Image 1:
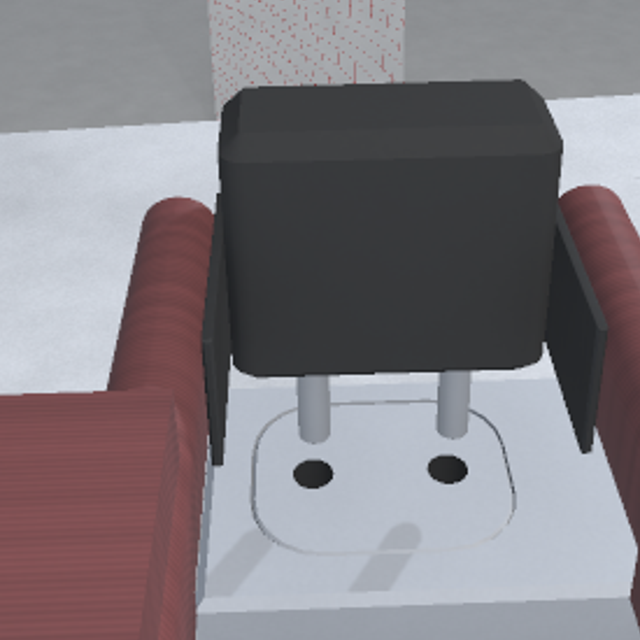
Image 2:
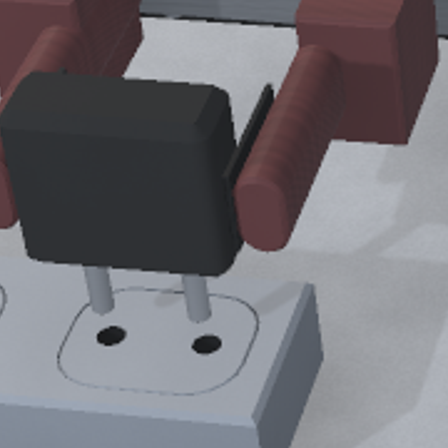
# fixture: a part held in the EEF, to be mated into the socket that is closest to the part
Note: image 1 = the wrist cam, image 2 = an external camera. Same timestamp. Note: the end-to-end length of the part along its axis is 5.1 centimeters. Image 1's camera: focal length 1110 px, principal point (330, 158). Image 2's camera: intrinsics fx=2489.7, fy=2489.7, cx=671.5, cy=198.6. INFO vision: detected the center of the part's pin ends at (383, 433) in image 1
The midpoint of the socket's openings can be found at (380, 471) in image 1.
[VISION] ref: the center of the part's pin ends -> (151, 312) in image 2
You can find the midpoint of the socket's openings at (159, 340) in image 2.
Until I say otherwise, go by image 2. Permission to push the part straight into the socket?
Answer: Yes. It's lined up and straight, so slide it straight in.
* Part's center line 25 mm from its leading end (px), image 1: (385, 285)
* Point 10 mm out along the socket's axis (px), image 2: (151, 300)
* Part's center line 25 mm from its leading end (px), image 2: (132, 209)
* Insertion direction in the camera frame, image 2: [0.01, 0.79, 0.62]
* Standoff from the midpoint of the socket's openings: 7 mm
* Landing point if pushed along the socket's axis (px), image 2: (156, 340)
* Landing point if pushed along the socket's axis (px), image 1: (383, 470)
